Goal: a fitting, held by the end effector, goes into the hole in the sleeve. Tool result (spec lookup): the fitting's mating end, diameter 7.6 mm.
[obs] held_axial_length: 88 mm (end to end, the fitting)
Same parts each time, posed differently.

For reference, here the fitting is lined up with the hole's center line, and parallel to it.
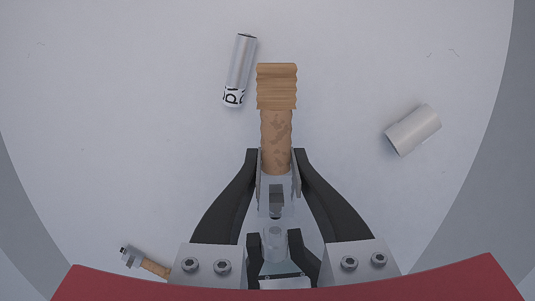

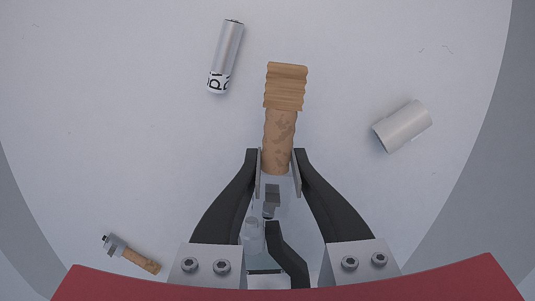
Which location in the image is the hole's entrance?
(251, 220)
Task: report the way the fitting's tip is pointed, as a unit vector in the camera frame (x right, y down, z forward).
[-0.10, 0.91, 0.40]
